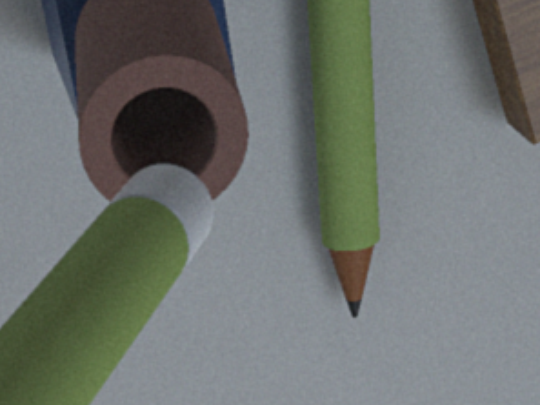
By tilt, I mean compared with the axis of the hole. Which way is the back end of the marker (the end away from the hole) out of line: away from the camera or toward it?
Toward it
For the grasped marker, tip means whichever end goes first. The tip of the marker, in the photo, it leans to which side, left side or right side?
right
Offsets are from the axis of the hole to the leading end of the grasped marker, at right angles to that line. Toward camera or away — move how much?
1.9 mm away from the camera.
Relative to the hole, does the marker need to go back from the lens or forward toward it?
Back from the lens, 1.9 mm.
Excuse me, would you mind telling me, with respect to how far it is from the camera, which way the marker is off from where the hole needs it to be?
Too near the camera
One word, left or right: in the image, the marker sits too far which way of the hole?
left
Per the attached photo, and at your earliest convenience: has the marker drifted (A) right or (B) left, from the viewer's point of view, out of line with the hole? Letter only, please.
B
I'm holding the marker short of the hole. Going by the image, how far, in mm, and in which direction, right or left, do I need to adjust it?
0.8 mm, right
